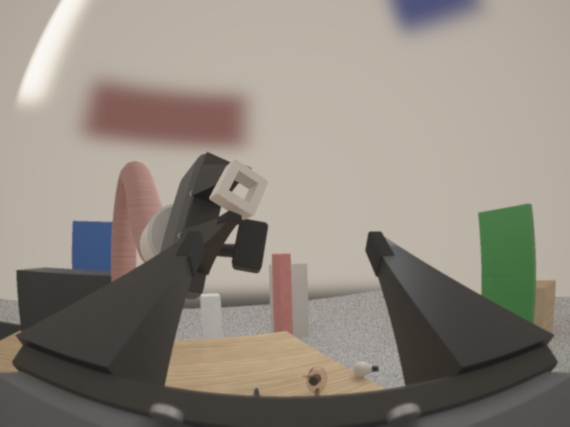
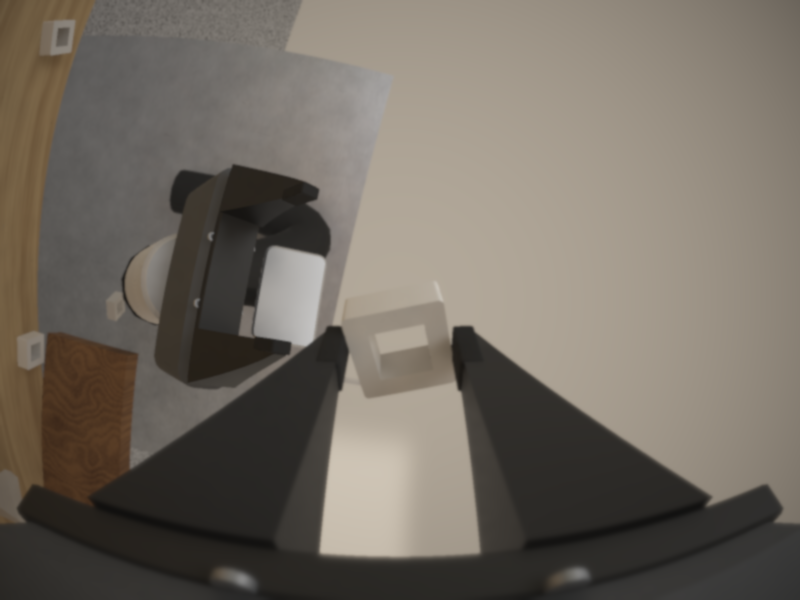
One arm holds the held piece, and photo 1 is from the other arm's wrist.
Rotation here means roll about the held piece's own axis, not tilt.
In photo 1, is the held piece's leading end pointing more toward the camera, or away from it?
toward
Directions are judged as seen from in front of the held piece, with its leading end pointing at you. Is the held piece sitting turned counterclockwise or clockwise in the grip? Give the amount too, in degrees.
clockwise, 12°
